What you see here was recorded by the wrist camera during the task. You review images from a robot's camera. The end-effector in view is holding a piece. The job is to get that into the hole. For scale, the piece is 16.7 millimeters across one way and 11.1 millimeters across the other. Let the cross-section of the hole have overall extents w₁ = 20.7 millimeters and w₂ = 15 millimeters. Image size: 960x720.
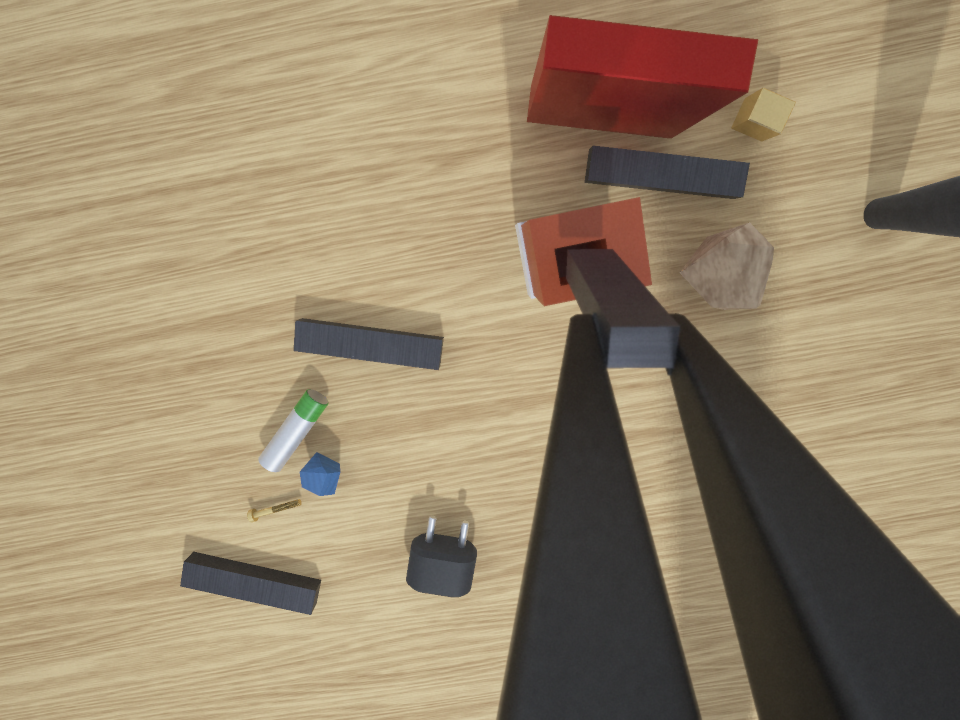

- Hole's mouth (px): (582, 262)
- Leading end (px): (589, 263)
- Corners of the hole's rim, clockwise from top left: (554, 248), (605, 238), (611, 275), (560, 286)
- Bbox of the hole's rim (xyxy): [554, 238, 611, 286]
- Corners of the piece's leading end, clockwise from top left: (567, 249), (612, 248), (610, 277), (566, 278)
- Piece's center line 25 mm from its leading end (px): (601, 283)
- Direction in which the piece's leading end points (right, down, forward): [0.01, -0.42, 0.91]
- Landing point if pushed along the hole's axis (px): (583, 262)
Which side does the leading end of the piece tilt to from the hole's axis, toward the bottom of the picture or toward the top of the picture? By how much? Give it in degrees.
13 degrees up
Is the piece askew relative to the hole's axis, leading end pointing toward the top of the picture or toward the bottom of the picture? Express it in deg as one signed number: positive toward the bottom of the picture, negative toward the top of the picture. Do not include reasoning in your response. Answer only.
-13
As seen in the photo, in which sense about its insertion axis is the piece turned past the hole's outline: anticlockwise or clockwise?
clockwise
